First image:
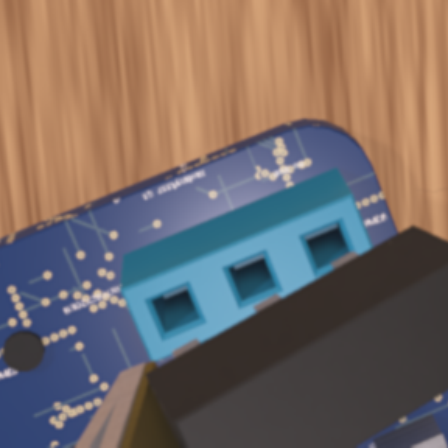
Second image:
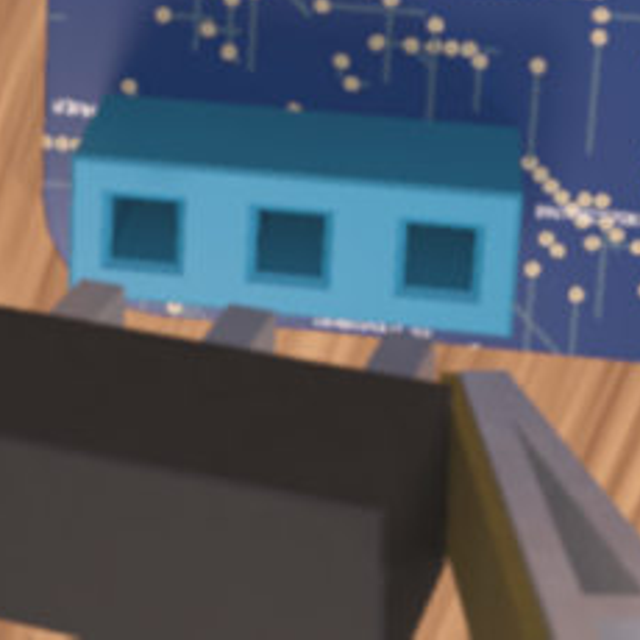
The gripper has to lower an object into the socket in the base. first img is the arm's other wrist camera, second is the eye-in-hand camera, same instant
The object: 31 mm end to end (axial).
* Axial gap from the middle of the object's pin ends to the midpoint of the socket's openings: 14.9 mm
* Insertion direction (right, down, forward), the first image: [-0.14, -0.14, 0.98]
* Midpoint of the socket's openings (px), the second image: [289, 246]
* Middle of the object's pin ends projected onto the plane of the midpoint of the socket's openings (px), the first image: [260, 273]
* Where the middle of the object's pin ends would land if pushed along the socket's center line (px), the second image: [271, 249]
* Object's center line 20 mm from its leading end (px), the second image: [153, 460]

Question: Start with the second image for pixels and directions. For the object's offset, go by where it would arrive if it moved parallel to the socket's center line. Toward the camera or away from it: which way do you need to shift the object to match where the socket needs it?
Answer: Toward

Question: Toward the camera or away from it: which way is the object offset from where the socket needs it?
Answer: Away
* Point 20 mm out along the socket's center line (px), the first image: [264, 333]

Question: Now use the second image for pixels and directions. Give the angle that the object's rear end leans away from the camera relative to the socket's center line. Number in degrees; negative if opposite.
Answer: 4

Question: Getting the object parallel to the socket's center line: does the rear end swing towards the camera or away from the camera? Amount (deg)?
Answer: 4° towards
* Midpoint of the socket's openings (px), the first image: [252, 279]
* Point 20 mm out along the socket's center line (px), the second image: [264, 357]
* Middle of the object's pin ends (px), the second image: [252, 329]

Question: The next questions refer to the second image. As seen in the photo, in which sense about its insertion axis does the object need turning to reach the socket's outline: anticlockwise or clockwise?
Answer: clockwise

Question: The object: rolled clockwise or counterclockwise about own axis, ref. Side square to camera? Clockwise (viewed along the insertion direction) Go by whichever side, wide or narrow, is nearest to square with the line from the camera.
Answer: Counterclockwise
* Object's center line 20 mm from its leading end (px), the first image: [318, 355]

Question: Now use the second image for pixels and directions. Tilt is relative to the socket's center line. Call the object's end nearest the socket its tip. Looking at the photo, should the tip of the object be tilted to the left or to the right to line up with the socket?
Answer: To the left.
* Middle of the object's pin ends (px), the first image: [270, 311]

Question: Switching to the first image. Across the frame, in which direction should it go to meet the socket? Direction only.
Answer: left

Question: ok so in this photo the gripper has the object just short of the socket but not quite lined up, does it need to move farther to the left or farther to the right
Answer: farther to the left
